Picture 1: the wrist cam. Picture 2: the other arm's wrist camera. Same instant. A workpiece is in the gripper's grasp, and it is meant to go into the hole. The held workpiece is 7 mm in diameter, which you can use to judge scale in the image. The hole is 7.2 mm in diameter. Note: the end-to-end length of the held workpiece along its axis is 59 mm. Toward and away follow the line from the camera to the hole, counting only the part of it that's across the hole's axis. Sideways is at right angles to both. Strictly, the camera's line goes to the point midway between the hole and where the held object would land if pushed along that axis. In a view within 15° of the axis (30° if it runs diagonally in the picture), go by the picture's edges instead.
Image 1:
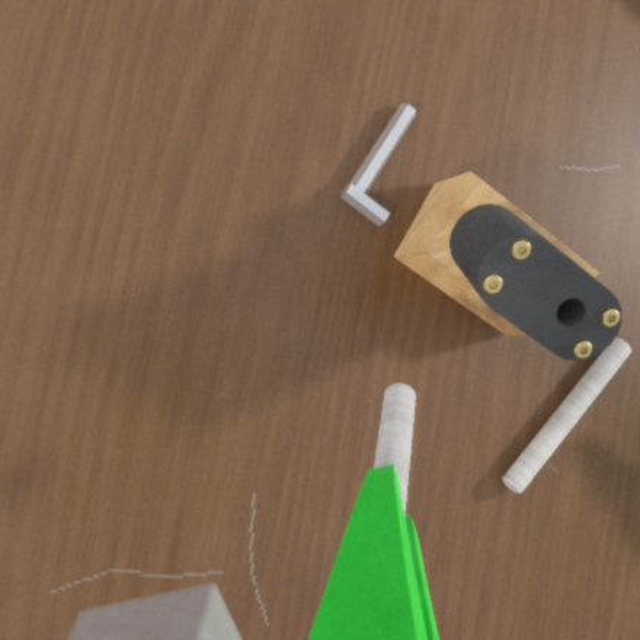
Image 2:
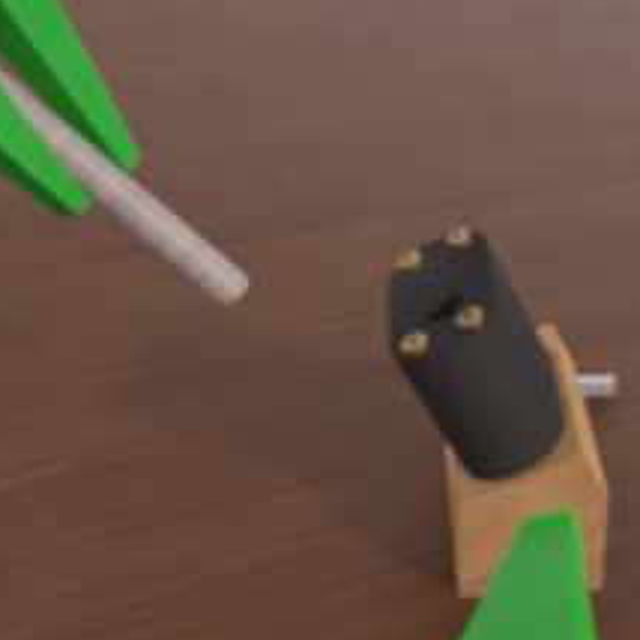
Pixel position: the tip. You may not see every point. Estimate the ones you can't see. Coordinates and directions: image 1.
(400, 394)
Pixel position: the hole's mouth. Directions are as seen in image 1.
(571, 312)
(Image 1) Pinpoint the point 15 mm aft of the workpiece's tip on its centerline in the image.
(394, 441)
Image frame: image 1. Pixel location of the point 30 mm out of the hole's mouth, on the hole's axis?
(629, 371)
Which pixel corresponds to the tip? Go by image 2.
(237, 294)
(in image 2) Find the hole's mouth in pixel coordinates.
(443, 307)
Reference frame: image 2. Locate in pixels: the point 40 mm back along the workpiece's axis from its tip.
(54, 141)
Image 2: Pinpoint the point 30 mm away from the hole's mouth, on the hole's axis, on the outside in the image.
(354, 158)
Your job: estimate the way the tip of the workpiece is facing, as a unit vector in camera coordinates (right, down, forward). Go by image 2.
[0.66, 0.64, 0.40]
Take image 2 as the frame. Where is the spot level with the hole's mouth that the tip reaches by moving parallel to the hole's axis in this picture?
(259, 326)
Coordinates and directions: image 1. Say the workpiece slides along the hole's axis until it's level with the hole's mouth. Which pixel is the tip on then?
(394, 378)
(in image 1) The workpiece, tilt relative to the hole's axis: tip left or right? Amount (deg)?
right, 18 deg
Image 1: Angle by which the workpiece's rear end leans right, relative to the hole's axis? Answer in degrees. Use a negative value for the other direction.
-18
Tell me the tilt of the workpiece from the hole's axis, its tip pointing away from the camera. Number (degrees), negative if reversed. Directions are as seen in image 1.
-2
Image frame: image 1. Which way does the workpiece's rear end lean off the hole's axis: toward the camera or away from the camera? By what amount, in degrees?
away, 2 deg
